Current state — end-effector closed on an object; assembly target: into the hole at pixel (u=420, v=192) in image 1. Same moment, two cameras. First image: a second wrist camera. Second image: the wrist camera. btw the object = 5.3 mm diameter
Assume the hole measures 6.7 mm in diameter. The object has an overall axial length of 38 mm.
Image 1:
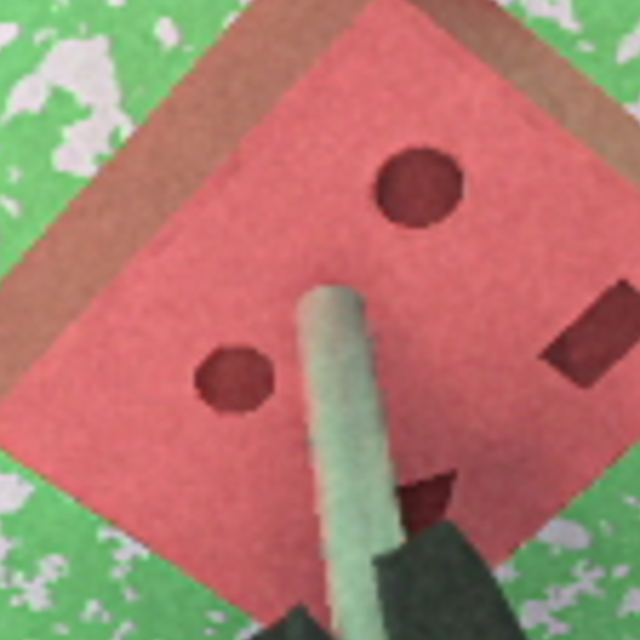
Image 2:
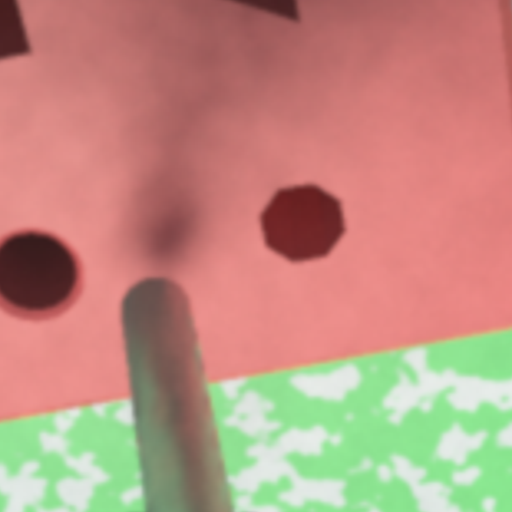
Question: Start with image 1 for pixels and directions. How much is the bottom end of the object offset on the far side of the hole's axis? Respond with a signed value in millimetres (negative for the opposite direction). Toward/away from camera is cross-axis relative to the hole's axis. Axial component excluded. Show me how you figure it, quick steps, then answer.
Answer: Image 1: tip at (329, 313), hole at (420, 192)
Image 2: tip at (155, 310), hole at (33, 275)
Let g be the gap along the axis, d the offset away from image 1's camera, and s the offset to the right in image 1
s ≈ -8.6 mm
In image 1 it looks 6.5 mm out along the axis: 0.47 g + 0.88 d + 0.05 s = 6.5
In image 2 it looks 0.9 mm out along the axis: 0.47 g - 0.87 d - 0.18 s = 0.9
Solving: g = 6.6 mm, d = 4.3 mm
=> +4.3
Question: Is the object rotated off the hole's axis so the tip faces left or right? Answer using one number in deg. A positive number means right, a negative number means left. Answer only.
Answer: +2
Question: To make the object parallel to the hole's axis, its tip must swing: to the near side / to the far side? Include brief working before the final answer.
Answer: Tip at (329, 313)
30 mm back along its center line: (370, 597)
If it were straight, that would be at (376, 547)
The difference has a component of 50.9 px to the far side
At about 12.62 px/mm, that's 50.9 / 12.62 = 4.0 mm
Its back end leans asin(4.0 / 30) = 8° that way, so its tip points to the near side
=> Far side
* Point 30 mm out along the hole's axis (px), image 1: (481, 403)
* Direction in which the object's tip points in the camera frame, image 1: [0.01, -0.67, 0.74]
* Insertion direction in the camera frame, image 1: [0.01, -0.56, 0.83]
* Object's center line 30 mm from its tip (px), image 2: (187, 500)
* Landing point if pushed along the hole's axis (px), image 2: (157, 268)
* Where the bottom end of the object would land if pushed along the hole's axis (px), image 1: (320, 269)
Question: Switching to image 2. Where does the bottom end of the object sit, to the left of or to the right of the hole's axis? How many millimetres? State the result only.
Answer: Right, 9.4 mm
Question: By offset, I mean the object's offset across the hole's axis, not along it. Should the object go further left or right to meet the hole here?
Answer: left
